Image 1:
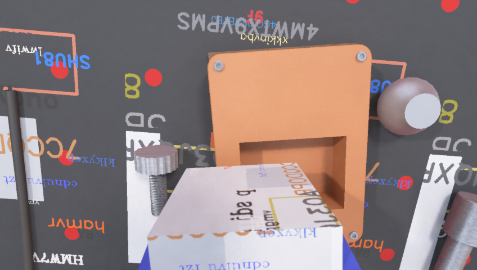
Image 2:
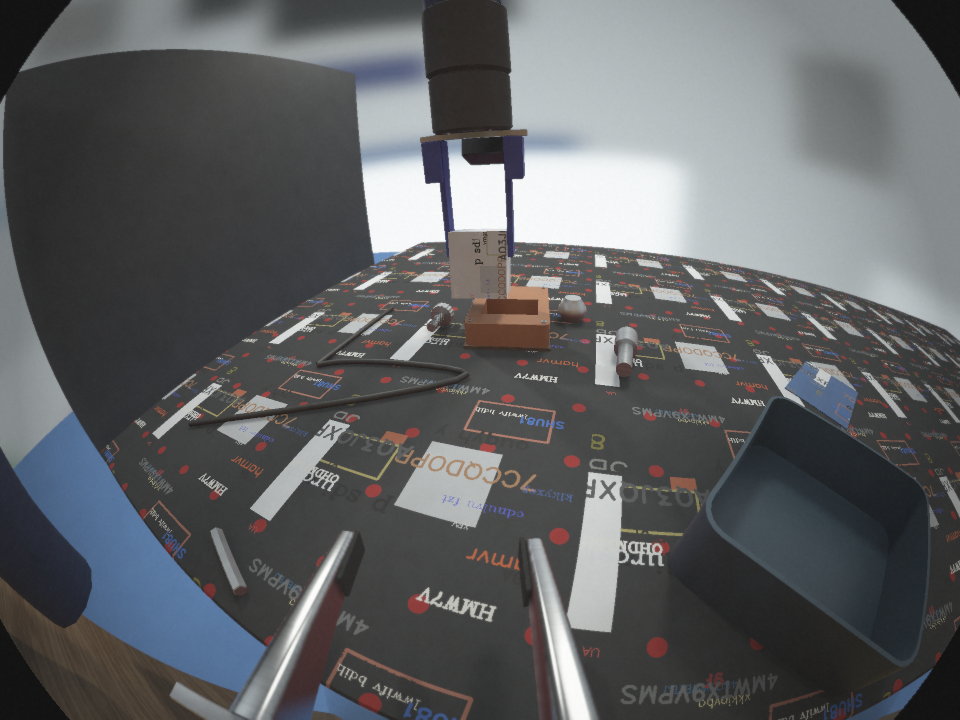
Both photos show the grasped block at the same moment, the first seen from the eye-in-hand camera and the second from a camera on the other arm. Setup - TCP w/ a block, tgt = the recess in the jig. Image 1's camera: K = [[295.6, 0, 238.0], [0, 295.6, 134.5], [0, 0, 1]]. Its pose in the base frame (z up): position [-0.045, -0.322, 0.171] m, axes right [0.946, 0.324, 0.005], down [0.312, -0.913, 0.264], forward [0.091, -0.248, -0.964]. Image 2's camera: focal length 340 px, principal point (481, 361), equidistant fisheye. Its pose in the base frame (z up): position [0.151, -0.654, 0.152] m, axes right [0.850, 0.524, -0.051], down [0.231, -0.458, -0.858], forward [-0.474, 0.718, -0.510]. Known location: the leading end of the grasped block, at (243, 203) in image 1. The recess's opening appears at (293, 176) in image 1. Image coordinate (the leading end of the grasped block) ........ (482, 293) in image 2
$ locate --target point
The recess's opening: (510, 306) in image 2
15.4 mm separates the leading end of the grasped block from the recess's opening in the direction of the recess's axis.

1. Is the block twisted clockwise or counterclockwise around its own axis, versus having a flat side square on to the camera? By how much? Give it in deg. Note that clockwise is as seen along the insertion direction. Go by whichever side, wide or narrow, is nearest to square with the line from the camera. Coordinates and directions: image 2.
10 deg clockwise
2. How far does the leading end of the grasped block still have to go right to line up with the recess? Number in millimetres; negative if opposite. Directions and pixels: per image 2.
27.7
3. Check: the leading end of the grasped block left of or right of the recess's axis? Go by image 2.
left
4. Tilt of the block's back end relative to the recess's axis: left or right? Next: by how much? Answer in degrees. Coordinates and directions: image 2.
1 deg right
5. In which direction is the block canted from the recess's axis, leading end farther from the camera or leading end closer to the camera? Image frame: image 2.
closer
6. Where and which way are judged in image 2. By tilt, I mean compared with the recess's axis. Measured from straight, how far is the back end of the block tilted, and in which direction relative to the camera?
5°, away from the camera
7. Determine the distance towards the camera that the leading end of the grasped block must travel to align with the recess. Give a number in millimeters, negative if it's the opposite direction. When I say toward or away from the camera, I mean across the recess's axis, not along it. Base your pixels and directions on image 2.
-2.1
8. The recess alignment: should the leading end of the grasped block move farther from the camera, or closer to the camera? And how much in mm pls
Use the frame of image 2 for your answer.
2.1 mm farther
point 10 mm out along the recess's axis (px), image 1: (297, 184)
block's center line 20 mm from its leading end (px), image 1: (244, 223)
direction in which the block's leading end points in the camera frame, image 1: [-0.01, -0.18, 0.98]
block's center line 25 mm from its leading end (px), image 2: (481, 268)
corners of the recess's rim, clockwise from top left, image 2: (486, 298), (538, 299), (538, 315), (480, 313)
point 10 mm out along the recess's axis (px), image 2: (510, 296)
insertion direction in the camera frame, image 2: [0.05, 0.86, 0.51]
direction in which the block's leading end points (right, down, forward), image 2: [0.03, 0.90, 0.44]
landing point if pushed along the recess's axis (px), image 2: (483, 307)
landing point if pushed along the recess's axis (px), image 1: (242, 189)
